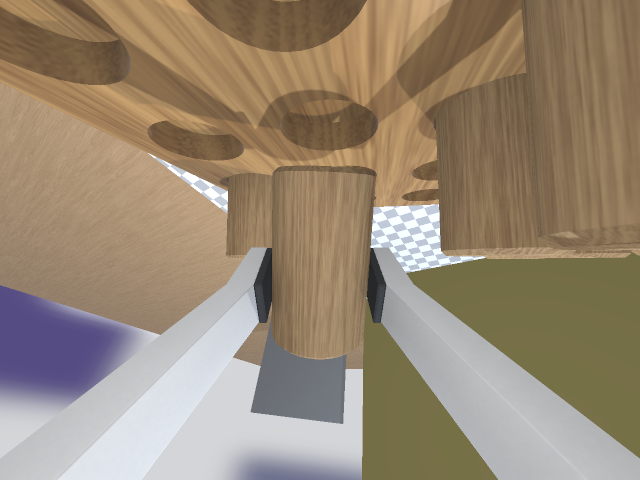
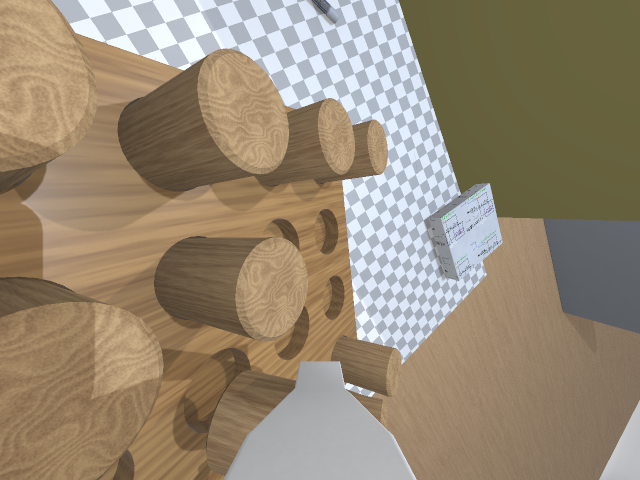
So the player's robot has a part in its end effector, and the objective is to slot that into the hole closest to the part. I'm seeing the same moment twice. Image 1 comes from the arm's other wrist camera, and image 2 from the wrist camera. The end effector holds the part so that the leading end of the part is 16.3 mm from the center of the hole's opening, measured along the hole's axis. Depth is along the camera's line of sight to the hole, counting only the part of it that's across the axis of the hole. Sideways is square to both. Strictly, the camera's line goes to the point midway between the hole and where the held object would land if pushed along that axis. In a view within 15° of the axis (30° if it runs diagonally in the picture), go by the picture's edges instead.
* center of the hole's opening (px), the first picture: (328, 129)
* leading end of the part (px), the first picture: (324, 170)
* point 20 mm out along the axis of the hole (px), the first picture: (328, 189)
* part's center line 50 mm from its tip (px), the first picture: (318, 324)
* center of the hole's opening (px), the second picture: (221, 388)
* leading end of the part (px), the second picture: (233, 415)
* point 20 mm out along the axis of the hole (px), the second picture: (255, 404)
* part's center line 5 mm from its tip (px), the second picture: (245, 419)
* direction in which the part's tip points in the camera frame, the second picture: [-0.95, -0.04, 0.30]
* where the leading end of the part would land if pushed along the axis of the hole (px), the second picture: (206, 400)
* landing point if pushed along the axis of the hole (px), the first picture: (324, 118)
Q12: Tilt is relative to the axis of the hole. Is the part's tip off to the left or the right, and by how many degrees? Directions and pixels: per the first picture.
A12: The right, 3°
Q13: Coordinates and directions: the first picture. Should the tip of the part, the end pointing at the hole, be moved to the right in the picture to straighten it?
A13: No
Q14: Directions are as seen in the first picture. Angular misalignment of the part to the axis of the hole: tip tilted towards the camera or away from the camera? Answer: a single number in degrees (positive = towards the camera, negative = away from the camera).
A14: 15
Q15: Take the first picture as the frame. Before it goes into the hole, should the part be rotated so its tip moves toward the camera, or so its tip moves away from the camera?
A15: It should be rotated so its tip moves away from the camera.
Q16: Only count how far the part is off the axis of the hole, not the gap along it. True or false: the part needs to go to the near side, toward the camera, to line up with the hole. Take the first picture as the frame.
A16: False
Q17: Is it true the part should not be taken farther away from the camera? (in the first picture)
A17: No
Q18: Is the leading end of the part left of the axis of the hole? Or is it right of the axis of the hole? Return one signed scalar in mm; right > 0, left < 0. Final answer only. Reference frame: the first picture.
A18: -1.4
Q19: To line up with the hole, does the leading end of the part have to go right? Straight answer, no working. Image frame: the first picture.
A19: yes
